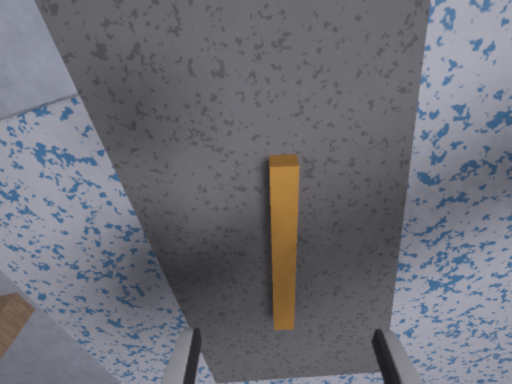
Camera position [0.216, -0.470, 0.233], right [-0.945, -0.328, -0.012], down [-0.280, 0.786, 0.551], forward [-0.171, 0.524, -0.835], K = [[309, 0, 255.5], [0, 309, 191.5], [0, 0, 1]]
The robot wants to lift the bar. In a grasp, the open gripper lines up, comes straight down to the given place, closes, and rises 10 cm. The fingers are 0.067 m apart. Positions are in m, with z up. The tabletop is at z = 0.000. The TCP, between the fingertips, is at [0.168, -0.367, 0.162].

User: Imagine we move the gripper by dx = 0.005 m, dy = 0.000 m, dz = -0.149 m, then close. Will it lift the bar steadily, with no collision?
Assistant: No.

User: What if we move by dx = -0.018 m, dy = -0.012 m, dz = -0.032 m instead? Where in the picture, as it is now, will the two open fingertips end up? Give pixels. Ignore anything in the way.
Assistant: [255, 264] and [399, 265]

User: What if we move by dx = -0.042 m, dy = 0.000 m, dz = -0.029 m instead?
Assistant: [293, 296] and [430, 296]

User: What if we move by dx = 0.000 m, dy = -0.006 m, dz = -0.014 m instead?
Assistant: [209, 295] and [369, 295]

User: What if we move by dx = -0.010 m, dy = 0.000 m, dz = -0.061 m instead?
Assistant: [235, 236] and [355, 236]
